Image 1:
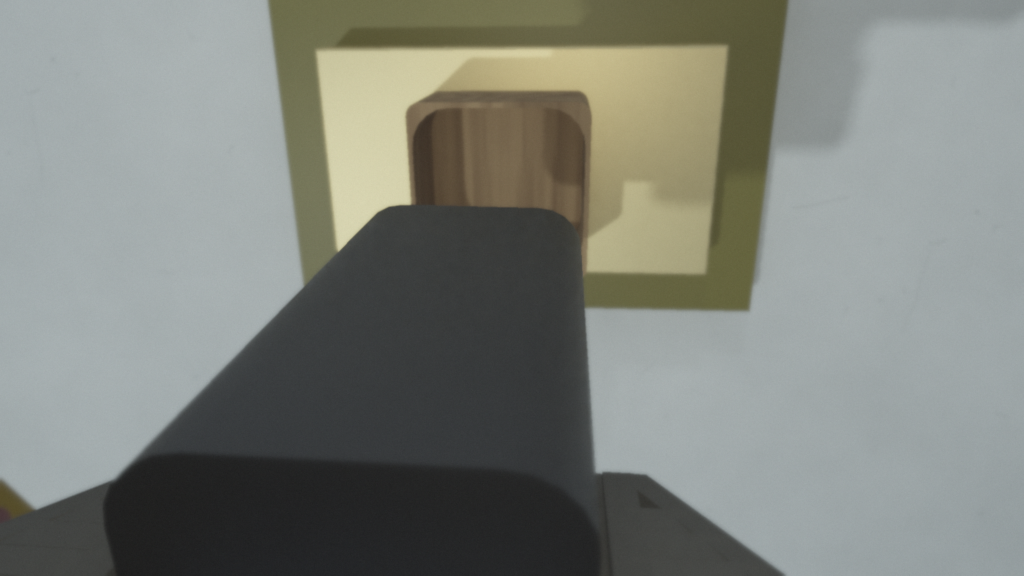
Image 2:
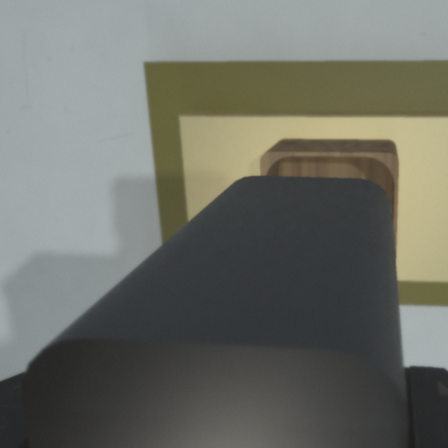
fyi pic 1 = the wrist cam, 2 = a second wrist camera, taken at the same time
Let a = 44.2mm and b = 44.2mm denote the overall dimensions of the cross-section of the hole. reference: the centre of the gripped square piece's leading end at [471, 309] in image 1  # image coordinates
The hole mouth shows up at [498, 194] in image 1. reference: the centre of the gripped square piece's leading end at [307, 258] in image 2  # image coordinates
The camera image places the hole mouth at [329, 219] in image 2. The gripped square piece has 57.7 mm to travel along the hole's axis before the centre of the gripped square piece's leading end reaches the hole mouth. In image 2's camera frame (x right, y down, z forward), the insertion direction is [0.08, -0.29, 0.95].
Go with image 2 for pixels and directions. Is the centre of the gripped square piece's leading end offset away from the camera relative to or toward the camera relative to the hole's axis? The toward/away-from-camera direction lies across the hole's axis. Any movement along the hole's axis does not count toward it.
toward

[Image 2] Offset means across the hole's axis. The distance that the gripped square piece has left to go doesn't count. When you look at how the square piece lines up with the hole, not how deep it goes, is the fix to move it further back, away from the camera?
Yes

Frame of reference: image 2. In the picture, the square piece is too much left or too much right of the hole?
Too much left

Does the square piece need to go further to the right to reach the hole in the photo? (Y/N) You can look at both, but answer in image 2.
Y

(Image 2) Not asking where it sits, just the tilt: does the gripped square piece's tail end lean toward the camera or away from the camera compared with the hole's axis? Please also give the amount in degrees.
0.0 degrees

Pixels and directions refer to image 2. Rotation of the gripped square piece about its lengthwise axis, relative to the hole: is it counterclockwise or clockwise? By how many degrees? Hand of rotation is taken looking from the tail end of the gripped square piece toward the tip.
clockwise, 0.9 degrees

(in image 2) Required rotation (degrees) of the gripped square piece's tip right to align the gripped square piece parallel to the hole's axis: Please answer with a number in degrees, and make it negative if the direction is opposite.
0.0

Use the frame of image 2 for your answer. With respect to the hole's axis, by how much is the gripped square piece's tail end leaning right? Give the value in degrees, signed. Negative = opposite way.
0.0
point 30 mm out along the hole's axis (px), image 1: [486, 227]
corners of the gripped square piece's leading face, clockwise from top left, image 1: [359, 203], [583, 208], [574, 407], [373, 398]
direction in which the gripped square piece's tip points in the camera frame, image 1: [0.08, -0.36, 0.93]
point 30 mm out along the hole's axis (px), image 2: [320, 249]
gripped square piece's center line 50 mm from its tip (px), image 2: [264, 375]
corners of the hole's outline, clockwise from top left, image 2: [263, 155], [395, 156], [392, 280], [268, 277]
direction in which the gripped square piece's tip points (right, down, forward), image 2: [0.08, -0.29, 0.95]
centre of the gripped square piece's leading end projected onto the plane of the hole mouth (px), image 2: [328, 197]
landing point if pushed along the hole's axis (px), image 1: [499, 224]
